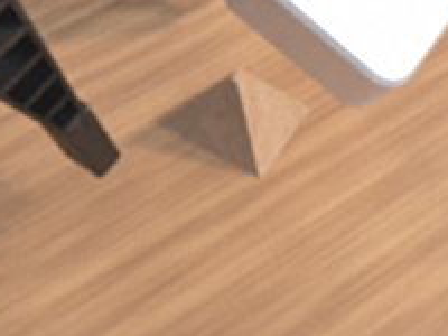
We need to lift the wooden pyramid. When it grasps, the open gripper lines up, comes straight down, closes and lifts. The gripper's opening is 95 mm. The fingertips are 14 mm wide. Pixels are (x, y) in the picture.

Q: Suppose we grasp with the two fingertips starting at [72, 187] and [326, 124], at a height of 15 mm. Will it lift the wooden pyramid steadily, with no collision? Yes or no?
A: No
